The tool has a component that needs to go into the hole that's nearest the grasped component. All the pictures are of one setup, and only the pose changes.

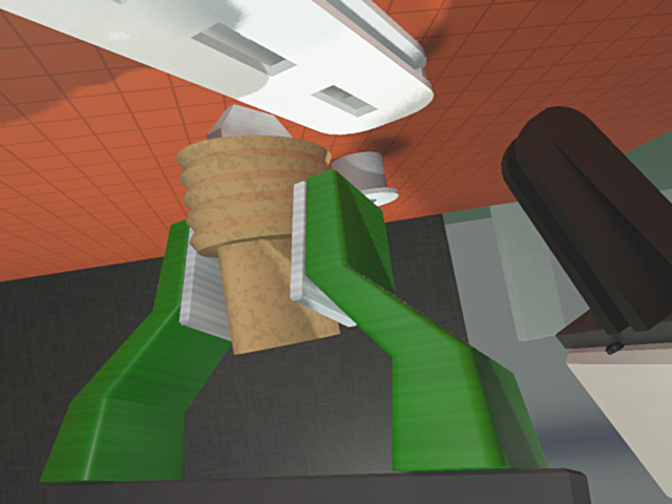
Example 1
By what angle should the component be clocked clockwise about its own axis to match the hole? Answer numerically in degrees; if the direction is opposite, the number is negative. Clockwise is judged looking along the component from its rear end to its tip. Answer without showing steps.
6
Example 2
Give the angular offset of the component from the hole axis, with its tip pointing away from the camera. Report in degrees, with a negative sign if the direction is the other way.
0
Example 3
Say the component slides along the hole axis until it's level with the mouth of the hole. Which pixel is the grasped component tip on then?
(241, 56)
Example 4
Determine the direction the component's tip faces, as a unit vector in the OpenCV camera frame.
[-0.18, -0.98, 0.11]

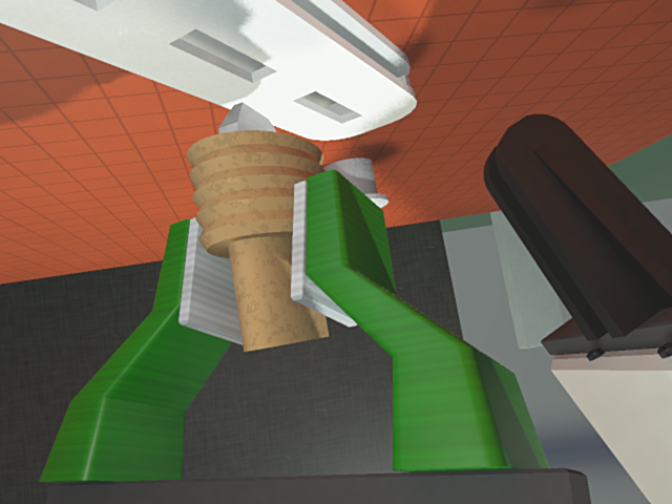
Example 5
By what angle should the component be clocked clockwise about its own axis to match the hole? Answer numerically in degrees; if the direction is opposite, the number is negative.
-11
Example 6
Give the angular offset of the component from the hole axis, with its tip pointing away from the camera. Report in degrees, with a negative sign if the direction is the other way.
0
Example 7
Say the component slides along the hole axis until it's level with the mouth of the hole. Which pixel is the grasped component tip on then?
(242, 55)
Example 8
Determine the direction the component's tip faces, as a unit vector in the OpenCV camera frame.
[-0.17, -0.98, 0.12]

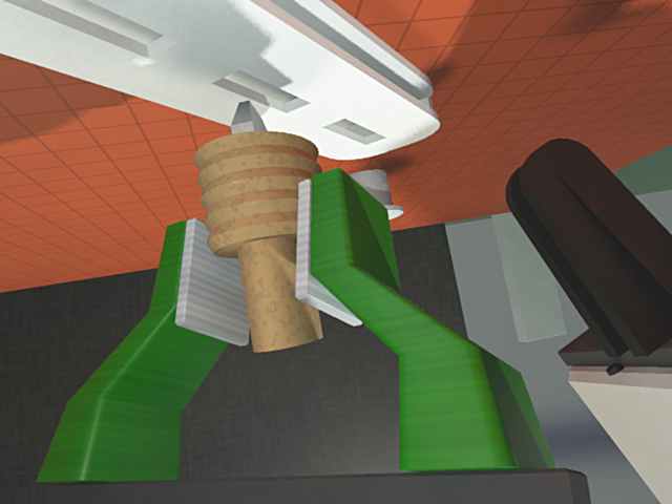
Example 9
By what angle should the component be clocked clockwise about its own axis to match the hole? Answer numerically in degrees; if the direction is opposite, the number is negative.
-25
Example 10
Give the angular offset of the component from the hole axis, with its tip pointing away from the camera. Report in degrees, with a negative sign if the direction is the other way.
-2
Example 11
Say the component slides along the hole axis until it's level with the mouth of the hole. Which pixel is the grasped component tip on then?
(246, 85)
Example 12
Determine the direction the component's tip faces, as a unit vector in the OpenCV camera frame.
[-0.17, -0.98, 0.08]

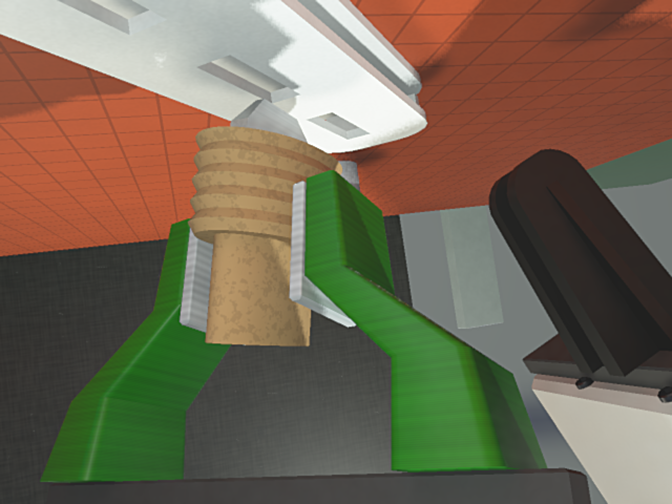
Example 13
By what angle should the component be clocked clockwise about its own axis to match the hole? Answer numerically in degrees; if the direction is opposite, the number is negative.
5
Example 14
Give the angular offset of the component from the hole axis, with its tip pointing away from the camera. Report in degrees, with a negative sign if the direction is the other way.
3
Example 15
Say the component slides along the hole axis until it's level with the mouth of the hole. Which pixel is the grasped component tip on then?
(274, 91)
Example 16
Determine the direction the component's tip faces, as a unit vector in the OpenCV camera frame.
[0.05, -0.99, 0.13]
